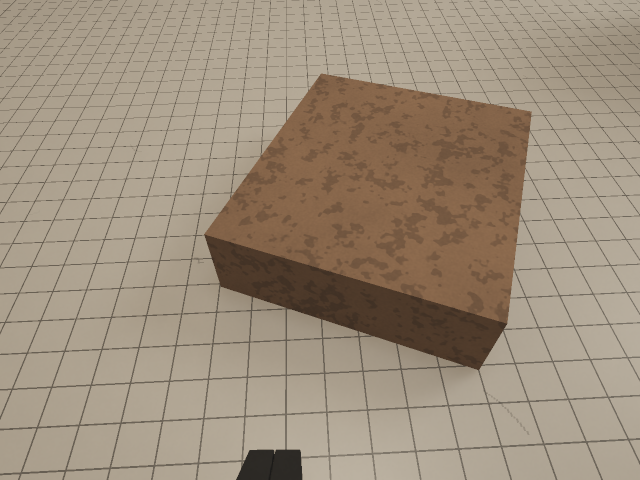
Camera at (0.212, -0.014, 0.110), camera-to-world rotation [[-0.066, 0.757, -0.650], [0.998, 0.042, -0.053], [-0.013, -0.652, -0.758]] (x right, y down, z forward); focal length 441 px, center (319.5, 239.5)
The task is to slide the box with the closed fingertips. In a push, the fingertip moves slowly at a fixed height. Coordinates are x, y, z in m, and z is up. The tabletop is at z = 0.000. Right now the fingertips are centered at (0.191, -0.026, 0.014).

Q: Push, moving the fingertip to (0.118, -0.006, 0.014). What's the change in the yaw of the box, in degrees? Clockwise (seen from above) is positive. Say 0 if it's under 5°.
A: 0

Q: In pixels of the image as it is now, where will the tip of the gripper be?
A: (371, 213)

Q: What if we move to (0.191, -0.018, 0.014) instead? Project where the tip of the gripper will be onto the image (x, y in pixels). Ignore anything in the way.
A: (313, 474)

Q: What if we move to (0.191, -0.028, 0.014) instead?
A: (267, 471)
